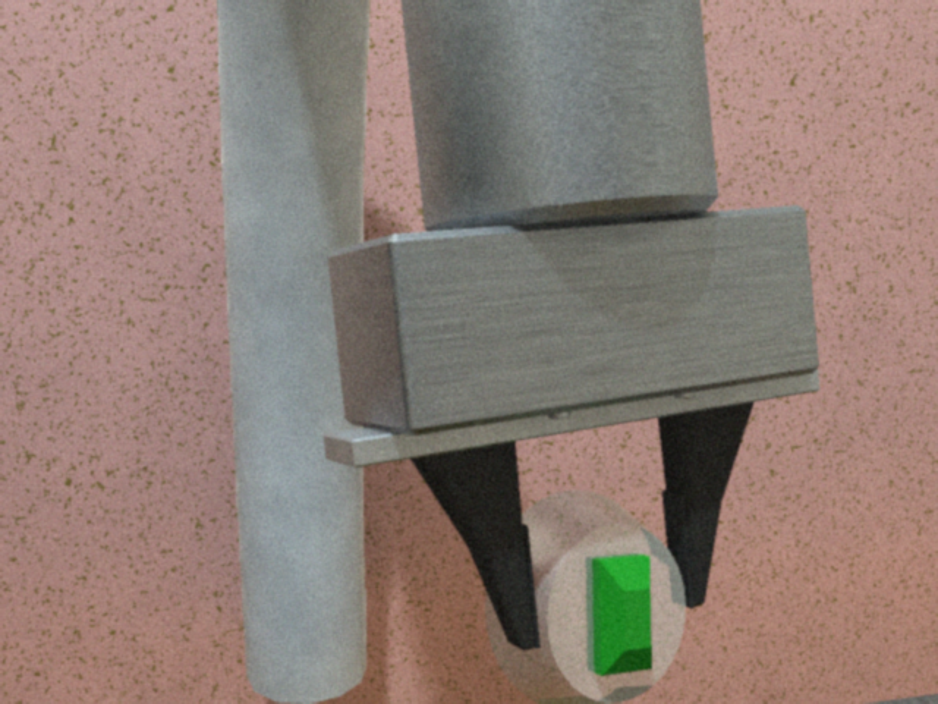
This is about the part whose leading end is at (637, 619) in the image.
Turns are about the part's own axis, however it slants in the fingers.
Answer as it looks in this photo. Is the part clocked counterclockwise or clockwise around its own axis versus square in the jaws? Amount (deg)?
6.6° clockwise
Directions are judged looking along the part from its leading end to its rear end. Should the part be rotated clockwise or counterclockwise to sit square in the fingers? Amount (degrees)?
6.6° counterclockwise
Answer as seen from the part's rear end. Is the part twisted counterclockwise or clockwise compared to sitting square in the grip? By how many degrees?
6.6° counterclockwise
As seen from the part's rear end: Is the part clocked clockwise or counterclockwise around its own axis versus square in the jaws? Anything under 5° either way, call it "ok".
counterclockwise
